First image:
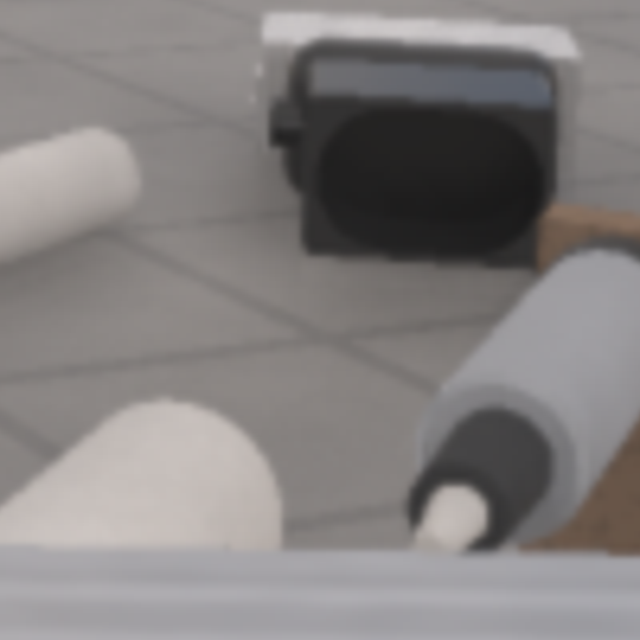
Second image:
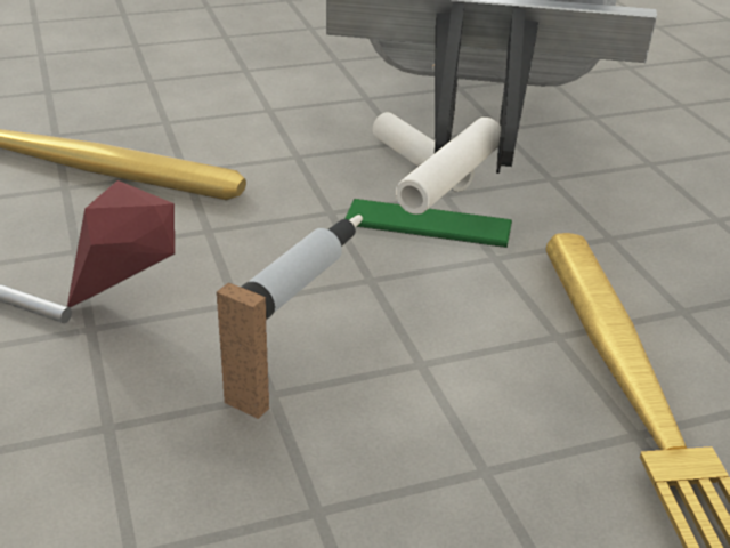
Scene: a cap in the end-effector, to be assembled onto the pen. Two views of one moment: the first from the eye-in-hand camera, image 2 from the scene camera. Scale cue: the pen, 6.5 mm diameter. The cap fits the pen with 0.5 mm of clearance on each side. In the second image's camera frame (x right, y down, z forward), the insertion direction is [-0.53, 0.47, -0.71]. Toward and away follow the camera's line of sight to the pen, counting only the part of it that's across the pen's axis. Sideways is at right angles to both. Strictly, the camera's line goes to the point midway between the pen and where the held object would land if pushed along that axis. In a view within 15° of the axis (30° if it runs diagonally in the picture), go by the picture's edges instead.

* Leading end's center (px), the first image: (178, 507)
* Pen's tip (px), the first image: (428, 551)
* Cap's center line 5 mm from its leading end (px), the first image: (145, 537)
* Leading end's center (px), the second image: (411, 197)
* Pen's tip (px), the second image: (359, 218)
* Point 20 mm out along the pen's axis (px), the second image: (394, 189)
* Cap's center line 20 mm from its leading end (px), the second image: (444, 169)
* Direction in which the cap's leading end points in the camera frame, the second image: [-0.53, 0.47, -0.71]
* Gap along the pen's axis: 12.1 mm
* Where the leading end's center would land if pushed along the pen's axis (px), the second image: (390, 214)
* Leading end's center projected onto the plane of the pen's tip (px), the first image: (249, 439)
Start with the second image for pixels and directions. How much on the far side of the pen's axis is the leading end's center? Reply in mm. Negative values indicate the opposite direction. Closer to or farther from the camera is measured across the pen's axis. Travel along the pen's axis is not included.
-10.0
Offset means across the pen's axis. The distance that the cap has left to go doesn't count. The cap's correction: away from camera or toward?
Away from the camera.
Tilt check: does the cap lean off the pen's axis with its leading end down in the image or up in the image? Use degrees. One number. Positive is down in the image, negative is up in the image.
0
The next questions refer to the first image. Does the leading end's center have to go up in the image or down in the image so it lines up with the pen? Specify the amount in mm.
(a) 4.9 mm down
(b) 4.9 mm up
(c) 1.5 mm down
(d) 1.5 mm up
a
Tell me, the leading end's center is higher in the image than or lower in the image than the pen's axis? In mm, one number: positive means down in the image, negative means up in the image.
-4.9
